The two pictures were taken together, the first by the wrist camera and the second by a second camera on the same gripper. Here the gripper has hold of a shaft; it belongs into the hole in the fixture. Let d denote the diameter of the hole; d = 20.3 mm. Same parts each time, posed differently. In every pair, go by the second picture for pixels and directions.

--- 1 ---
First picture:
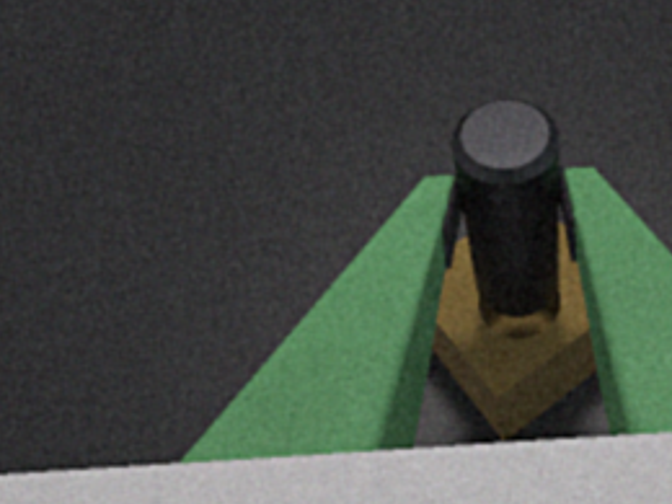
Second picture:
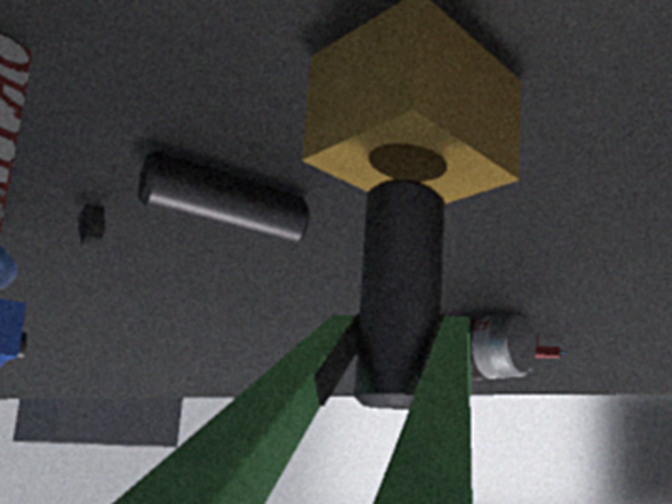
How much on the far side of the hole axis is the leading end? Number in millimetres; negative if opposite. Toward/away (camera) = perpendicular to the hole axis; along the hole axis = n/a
0.0
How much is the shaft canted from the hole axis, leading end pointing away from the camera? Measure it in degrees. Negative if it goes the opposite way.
0
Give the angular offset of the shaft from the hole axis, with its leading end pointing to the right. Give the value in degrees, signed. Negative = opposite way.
0
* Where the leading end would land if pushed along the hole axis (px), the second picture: (408, 163)

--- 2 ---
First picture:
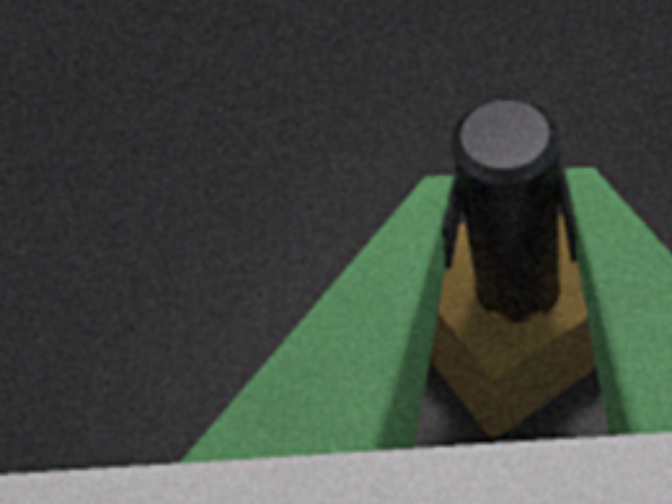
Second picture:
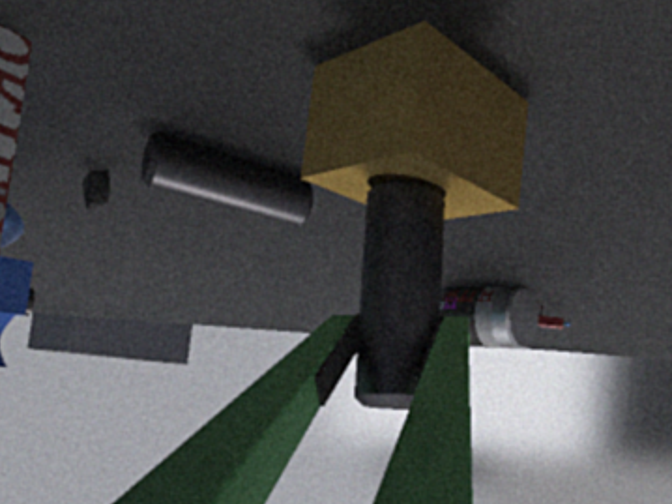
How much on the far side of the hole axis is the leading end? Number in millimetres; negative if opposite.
-0.1
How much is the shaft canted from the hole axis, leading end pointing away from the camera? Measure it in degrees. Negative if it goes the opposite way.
7
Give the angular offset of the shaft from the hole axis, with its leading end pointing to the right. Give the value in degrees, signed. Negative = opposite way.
-3
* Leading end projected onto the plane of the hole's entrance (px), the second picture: (407, 188)

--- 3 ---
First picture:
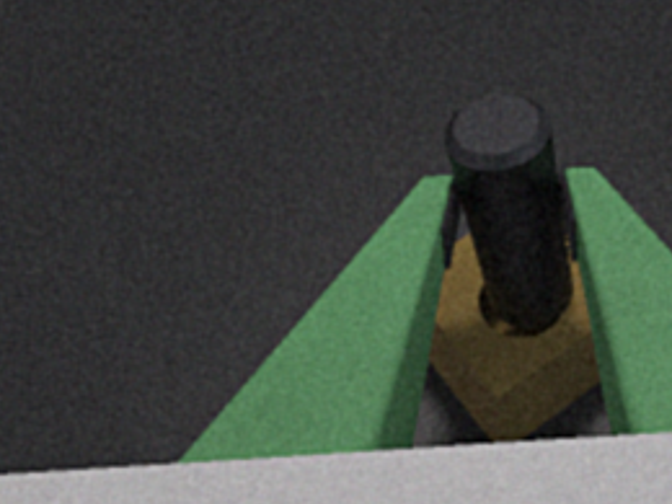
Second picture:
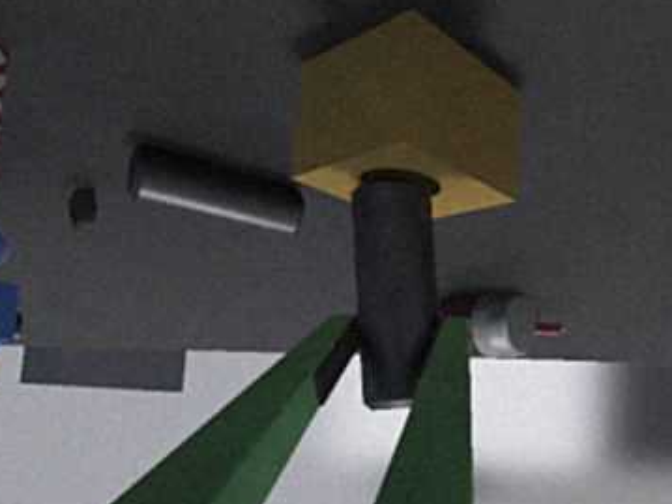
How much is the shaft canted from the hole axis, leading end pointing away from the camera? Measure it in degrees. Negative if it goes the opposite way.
0
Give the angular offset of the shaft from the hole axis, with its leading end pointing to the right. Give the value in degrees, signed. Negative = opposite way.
-7
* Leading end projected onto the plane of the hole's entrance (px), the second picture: (391, 184)

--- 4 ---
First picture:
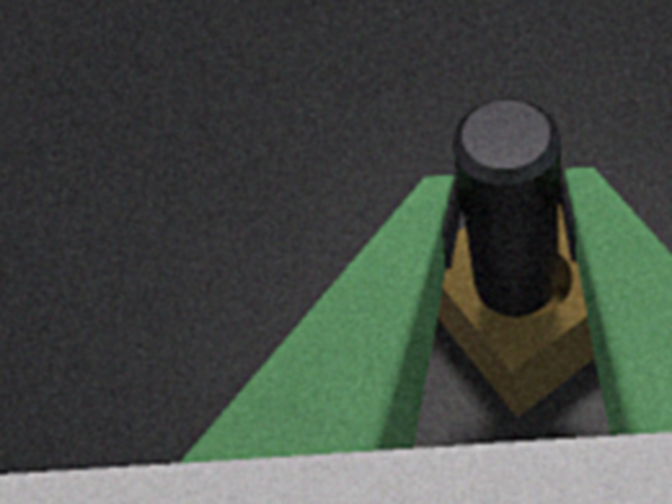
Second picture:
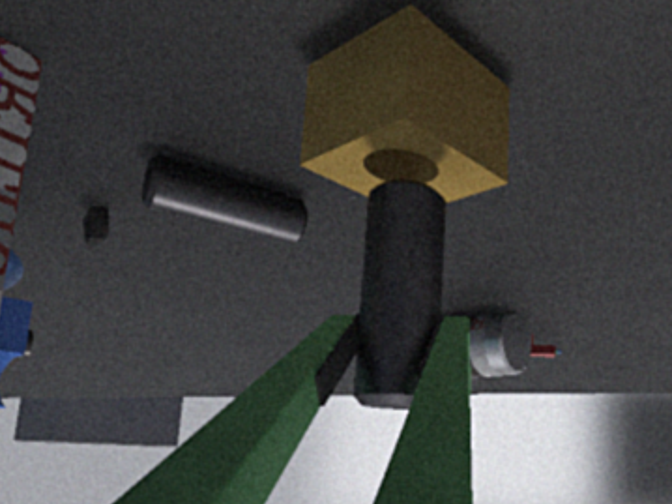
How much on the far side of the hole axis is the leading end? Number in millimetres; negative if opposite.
-7.7
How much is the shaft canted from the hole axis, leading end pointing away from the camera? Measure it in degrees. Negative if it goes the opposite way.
0
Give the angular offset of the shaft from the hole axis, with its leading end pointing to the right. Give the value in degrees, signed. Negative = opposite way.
1
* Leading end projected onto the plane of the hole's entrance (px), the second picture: (410, 155)
